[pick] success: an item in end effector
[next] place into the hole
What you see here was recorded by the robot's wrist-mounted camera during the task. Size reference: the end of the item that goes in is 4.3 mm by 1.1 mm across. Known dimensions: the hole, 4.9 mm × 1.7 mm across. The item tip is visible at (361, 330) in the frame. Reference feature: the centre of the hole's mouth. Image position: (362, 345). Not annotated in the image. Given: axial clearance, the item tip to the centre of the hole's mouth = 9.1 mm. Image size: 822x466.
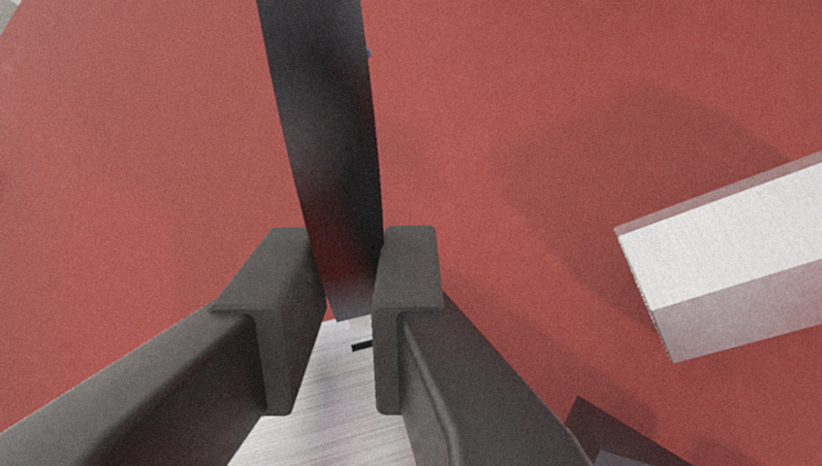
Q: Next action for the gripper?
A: Swing the item's back end 16° closer to the camera, pivoting on its tip. Then slide it straight in.

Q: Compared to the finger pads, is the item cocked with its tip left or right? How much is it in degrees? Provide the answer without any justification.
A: right, 1°

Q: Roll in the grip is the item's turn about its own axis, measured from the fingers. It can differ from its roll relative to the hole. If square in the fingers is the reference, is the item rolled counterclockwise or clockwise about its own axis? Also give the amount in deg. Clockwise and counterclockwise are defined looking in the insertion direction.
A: counterclockwise, 16°

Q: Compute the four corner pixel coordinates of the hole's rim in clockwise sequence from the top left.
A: (350, 344), (372, 339), (374, 346), (352, 352)

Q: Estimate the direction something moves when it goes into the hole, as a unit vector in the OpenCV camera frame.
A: [-0.03, 0.55, 0.84]

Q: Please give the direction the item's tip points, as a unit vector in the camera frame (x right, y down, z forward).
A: [0.04, 0.75, 0.66]

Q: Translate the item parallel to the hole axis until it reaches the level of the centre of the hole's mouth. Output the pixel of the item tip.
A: (363, 345)
